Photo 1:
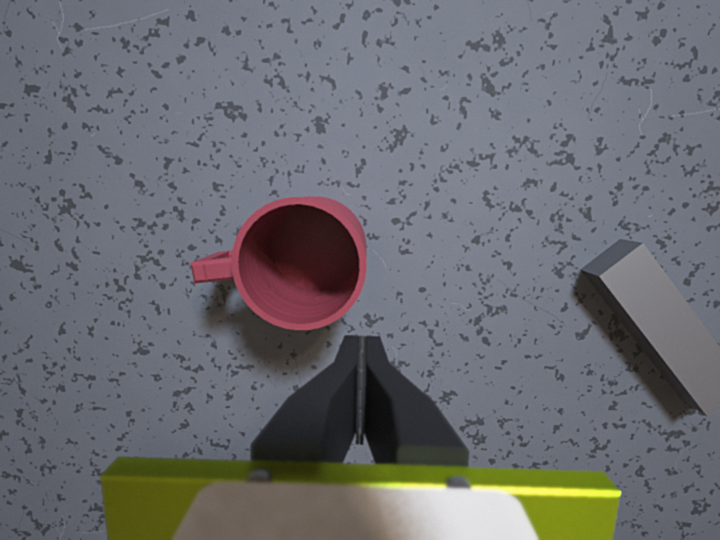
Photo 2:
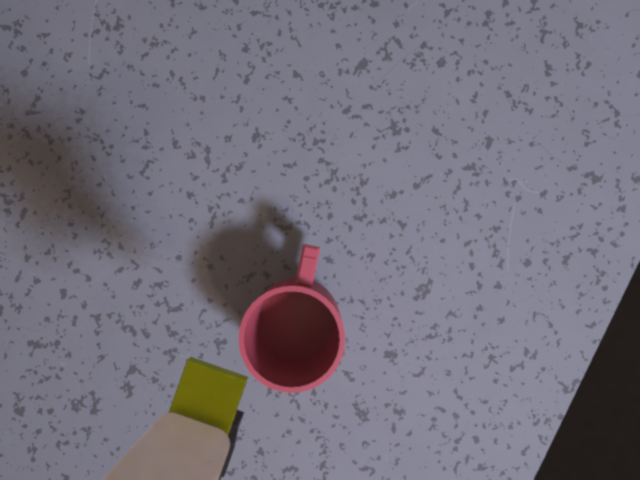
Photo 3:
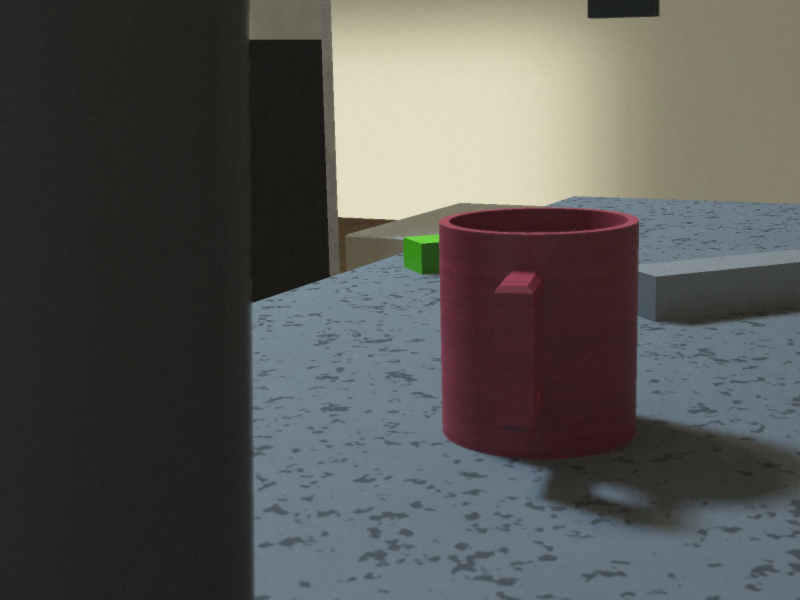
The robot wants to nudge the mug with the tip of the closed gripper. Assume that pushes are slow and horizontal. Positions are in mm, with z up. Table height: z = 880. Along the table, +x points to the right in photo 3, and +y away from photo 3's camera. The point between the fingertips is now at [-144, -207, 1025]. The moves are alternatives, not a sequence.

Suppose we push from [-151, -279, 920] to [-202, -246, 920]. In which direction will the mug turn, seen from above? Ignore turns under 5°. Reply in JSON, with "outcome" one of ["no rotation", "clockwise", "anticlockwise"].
{"outcome": "clockwise"}

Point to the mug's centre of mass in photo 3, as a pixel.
[536, 344]

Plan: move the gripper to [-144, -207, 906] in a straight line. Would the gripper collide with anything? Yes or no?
Yes

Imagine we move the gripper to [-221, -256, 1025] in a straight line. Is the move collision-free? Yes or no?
Yes

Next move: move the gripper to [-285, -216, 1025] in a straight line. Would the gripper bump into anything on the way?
No

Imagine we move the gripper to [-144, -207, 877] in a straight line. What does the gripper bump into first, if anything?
The mug
